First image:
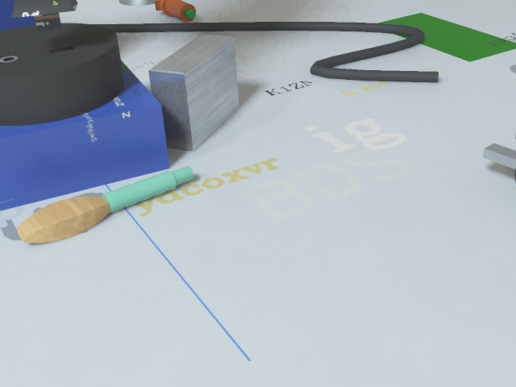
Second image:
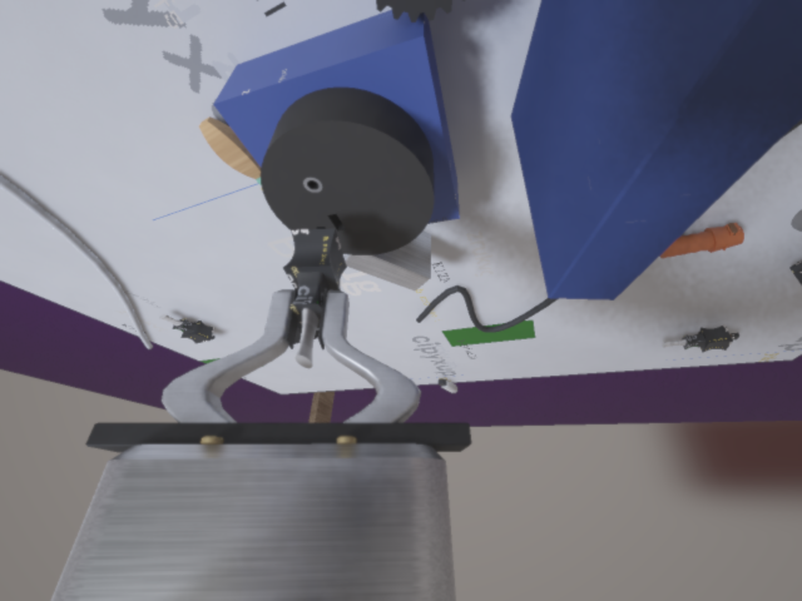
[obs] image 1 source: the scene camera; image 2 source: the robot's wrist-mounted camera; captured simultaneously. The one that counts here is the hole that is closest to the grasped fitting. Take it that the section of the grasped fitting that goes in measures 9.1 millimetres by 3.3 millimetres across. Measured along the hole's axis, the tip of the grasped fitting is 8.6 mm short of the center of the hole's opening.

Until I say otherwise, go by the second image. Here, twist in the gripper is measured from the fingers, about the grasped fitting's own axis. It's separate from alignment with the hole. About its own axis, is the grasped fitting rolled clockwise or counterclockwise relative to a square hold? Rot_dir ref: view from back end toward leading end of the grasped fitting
counterclockwise
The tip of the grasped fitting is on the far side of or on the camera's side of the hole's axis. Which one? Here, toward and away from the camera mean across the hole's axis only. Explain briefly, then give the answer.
The second image: leading end at (323, 234), hole at (337, 222)
The first image: leading end at (50, 32), hole at (61, 49)
Let g be the gap along the axis, d the offset away from the second image's camera, and s the offset to the right in the second image
s ≈ -4.5 mm
In the second image it looks 5.8 mm out along the axis: 0.74 g + 0.67 d + 0.01 s = 5.8
In the first image it looks 7.2 mm out along the axis: 0.96 g - 0.13 d + 0.26 s = 7.2
Solving: g = 8.6 mm, d = -0.8 mm
So: camera's side
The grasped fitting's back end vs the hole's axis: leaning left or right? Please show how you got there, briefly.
Leading end at (323, 234)
50 mm back along its center line: (306, 345)
If it were straight, that would be at (298, 346)
The difference has a component of 7.6 px right
At about 3.08 px/mm, that's 7.6 / 3.08 = 2.5 mm
Its back end leans asin(2.5 / 50) = 3° that way, so its leading end points left
So: right
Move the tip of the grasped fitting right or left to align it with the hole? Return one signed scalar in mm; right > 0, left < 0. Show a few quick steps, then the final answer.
Leading end at (323, 234), hole at (337, 222)
Gap along the axis ≈ 8.6 mm
Pushed straight in, it lands at (326, 218)
Its miss has a component of 10.8 px left
Scale that way ≈ 2.4 px/mm
Offset = 10.8 / 2.4 = 4.5 mm
So: +4.5
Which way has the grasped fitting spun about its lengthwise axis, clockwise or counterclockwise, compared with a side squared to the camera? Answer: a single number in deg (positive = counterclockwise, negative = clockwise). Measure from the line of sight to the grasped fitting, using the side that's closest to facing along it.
+20
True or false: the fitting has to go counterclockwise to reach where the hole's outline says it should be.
True.
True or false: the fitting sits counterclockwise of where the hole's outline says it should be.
False.
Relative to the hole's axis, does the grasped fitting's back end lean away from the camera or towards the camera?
towards
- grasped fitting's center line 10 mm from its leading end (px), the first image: (45, 6)
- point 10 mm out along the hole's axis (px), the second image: (333, 240)
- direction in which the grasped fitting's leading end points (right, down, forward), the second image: [-0.01, -0.85, 0.52]
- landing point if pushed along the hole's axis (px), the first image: (54, 53)
